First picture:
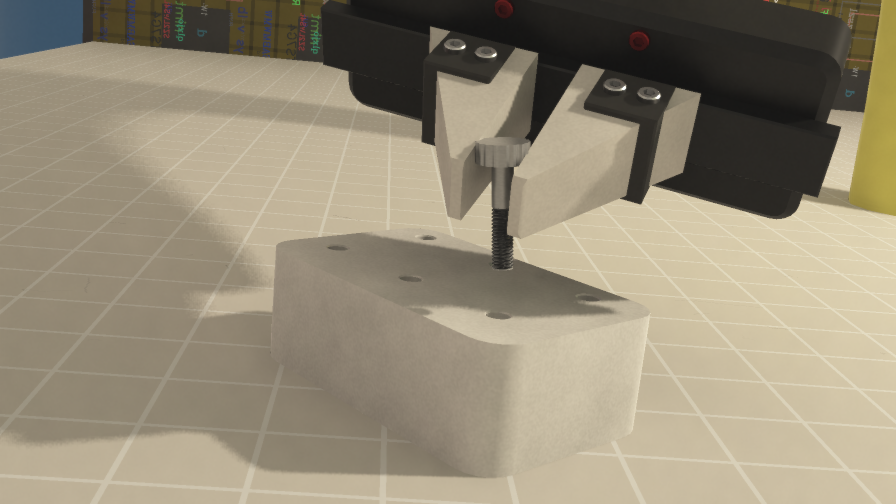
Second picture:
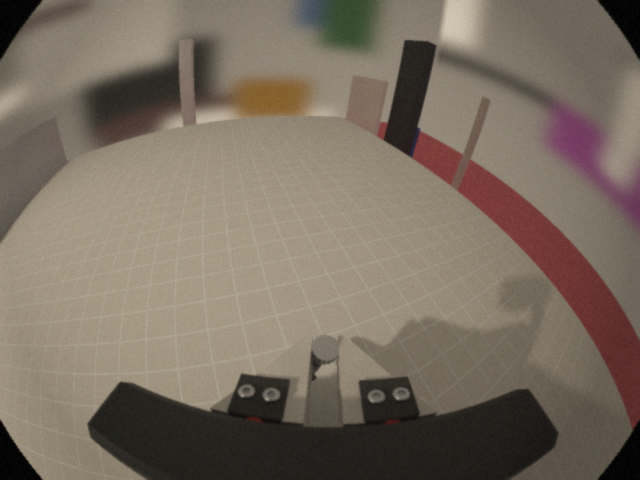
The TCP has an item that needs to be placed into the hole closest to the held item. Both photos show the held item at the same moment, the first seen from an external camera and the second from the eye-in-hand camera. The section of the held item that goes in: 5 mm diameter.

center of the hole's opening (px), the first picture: (498, 314)
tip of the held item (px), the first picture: (502, 268)
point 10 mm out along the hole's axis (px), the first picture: (502, 272)
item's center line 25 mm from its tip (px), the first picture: (502, 157)
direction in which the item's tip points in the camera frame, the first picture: [0.01, 0.97, 0.26]
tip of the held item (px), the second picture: (313, 368)
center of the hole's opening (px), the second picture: (311, 375)
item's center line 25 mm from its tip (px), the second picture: (324, 350)
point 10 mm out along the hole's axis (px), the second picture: (313, 371)
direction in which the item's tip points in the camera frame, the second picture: [-0.21, 0.76, 0.62]
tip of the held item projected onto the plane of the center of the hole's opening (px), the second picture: (311, 373)
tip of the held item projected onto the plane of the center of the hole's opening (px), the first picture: (497, 316)

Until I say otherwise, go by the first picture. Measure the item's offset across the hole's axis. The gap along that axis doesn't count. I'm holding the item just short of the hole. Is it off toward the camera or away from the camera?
It's off toward the camera.

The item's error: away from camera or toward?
Toward the camera.

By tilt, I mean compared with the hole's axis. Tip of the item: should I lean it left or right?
Left.

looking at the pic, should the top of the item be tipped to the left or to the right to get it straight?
right

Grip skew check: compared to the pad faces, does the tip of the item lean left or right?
right
